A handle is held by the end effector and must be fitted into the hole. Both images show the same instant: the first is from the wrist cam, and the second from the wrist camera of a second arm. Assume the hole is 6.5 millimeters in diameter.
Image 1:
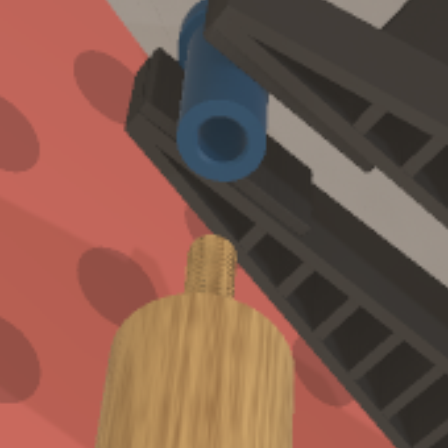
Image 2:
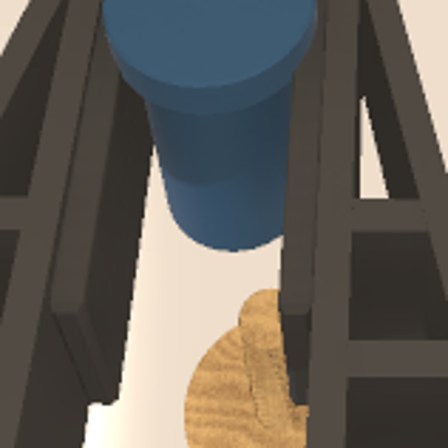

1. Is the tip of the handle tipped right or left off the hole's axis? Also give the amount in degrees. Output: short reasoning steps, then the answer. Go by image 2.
Tip at [269, 316]
20 mm back along its center line: [280, 399]
If it were straight, that would be at [280, 399]
The difference has a component of 0.0 px left
At about 9.65 px/mm, that's 0.0 / 9.65 = 0.0 mm
Its tail end leans asin(0.0 / 20) = 0° that way
So: 0°

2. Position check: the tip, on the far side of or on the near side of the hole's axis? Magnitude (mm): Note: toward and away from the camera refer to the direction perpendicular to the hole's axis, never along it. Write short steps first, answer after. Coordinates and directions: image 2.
Image 2: tip at [269, 316], hole at [238, 185]
Image 1: tip at [212, 254], hole at [221, 141]
Let g be the gap along the axis, d the offset away from image 2's camera, and s the offset to the right in image 2
s ≈ 1.0 mm
In image 2 it looks 12.4 mm out along the axis: 0.5 g - 0.87 d + 0.01 s = 12.4
In image 1 it looks 0.2 mm across the axis (right is positive): -0.7 d - 0.71 s = 0.2
Solving: g = 22.5 mm, d = -1.3 mm
So: Near side, 1.3 mm

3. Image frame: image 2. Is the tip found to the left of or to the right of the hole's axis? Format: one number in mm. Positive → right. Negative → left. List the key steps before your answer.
Tip at [269, 316], hole at [238, 185]
Gap along the axis ≈ 22.8 mm
Pushed straight in, it lands at [252, 196]
Its miss has a component of 12.4 px right
Scale that way ≈ 12.18 px/mm
Offset = 12.4 / 12.18 = 1.0 mm
So: 1.0

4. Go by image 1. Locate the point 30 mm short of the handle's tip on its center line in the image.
[197, 419]

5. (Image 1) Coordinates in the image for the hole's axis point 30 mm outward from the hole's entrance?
[208, 278]

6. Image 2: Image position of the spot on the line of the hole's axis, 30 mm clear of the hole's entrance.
[261, 338]

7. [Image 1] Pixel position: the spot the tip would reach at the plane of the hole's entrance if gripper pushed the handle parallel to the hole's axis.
[221, 152]

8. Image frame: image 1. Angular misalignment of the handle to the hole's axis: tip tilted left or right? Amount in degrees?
0°
